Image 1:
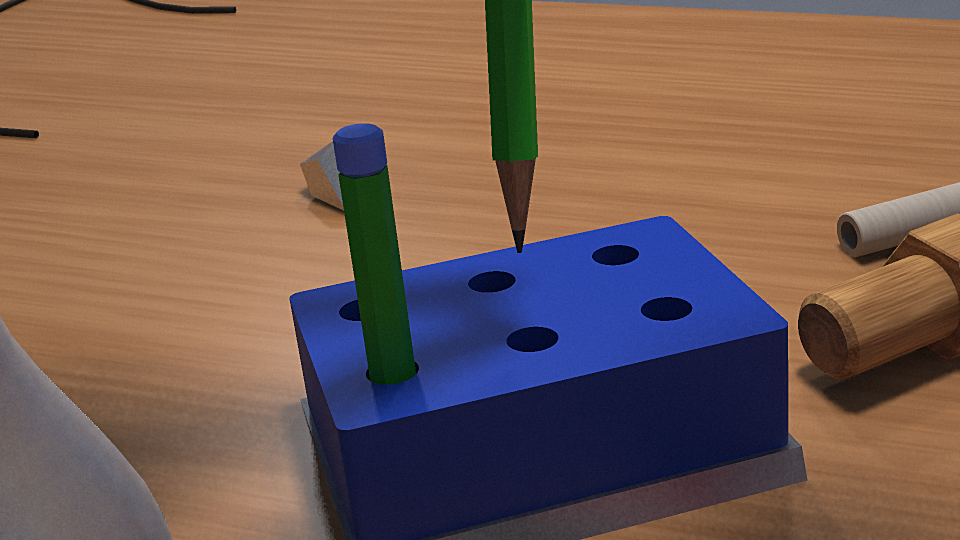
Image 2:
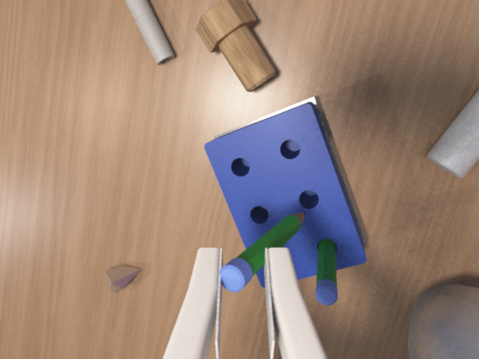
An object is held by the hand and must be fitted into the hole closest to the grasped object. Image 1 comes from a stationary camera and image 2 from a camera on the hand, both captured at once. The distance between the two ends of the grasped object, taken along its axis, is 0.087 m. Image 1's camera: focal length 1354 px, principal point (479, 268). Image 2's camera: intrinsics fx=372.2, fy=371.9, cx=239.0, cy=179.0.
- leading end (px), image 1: (519, 252)
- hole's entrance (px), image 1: (532, 339)
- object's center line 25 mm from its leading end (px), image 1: (514, 140)
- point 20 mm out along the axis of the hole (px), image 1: (525, 260)
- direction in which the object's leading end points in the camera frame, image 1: [0.05, 0.98, 0.20]
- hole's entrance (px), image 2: (308, 199)
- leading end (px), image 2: (304, 212)
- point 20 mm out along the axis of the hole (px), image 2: (307, 210)
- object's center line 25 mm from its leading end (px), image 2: (289, 226)
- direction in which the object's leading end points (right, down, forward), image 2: [0.46, -0.20, 0.86]
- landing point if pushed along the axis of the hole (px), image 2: (306, 201)
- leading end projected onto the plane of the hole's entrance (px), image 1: (527, 337)

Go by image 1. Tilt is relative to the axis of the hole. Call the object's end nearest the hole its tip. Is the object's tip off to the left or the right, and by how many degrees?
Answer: The left, 2.8°

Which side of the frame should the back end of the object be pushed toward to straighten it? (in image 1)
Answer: Left

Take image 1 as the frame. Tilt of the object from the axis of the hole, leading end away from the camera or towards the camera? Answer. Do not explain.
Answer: towards

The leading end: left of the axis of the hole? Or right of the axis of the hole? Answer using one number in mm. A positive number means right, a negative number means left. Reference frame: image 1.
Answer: -1.0

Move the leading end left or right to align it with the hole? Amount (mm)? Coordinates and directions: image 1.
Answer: 1.0 mm right

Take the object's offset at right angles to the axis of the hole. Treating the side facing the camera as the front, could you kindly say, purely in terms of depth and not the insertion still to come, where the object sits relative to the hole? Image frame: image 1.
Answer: Behind it

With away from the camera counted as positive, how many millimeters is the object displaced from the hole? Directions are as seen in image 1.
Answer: 1.3 mm
